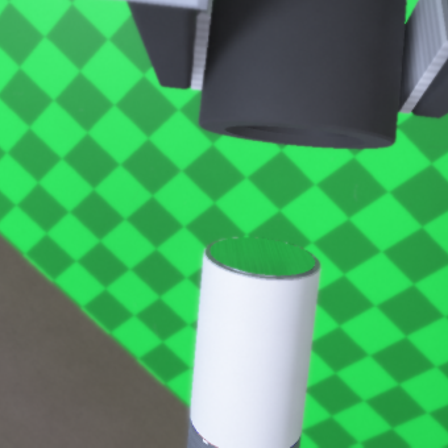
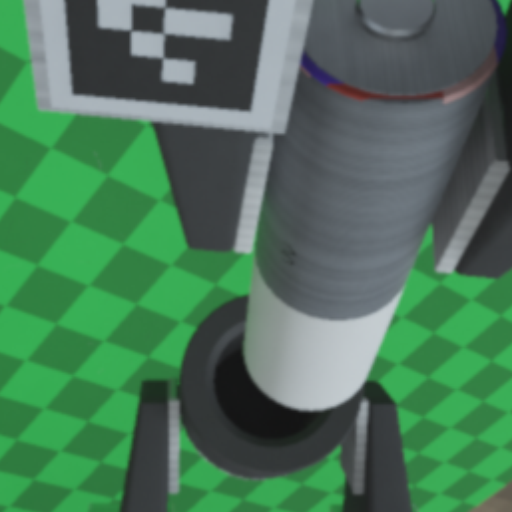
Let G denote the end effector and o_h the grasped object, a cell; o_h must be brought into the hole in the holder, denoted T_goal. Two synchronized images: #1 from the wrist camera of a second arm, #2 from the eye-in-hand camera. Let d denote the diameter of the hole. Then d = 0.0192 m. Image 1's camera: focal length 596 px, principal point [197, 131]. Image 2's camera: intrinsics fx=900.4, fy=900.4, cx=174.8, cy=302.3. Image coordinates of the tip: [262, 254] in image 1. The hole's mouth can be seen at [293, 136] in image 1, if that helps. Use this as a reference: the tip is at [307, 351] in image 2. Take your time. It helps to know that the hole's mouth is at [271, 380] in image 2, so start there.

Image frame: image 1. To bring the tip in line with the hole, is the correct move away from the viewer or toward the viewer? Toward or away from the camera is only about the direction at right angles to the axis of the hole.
Toward
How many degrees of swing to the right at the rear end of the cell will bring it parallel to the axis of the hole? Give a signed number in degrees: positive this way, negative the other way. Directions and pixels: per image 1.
0.3
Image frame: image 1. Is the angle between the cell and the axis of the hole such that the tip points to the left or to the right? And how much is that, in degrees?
Right, 0.3 degrees
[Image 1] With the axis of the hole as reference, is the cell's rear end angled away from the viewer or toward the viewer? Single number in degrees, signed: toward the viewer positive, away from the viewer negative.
-14.7
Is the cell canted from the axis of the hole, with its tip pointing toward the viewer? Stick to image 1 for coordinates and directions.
Yes
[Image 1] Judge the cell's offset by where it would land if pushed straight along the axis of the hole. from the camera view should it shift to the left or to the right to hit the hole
to the right
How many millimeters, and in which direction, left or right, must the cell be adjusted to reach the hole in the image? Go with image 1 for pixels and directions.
3.1 mm, right
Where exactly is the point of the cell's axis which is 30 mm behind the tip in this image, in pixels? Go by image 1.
[244, 429]
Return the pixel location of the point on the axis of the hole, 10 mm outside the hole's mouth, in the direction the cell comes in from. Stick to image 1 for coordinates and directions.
[287, 200]
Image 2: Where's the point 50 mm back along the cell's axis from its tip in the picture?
[363, 132]
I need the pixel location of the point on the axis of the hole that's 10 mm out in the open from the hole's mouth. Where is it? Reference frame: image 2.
[279, 370]
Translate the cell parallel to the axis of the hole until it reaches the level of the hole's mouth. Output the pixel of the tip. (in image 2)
[289, 371]
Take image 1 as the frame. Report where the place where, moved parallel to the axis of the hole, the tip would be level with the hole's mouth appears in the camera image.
[274, 135]
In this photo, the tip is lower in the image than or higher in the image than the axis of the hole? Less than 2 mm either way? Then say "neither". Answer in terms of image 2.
neither
